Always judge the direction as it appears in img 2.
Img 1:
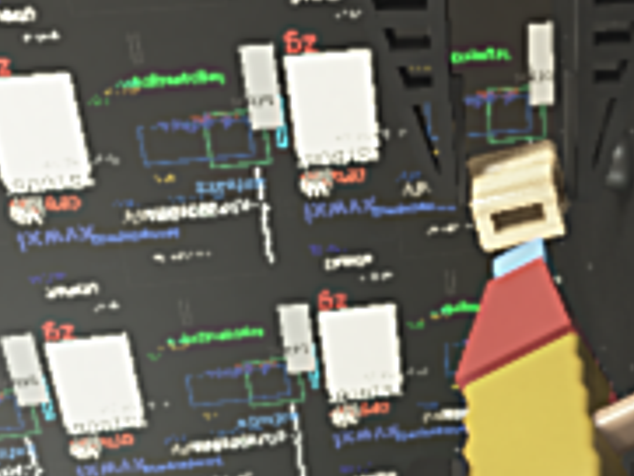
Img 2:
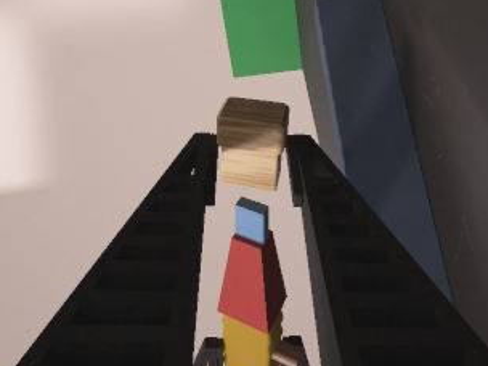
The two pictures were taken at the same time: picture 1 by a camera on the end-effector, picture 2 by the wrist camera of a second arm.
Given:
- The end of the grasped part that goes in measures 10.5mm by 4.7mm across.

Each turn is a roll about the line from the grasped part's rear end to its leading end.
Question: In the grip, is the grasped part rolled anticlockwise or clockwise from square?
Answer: Clockwise
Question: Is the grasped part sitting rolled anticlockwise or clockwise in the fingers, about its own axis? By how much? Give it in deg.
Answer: Clockwise, 30°
